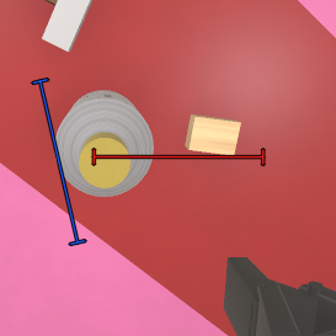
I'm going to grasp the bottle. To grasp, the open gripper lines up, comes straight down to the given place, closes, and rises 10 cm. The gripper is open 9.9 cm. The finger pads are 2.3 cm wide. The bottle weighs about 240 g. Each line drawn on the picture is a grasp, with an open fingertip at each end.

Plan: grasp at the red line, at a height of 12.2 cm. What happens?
A finger hits the bottle on the way in.
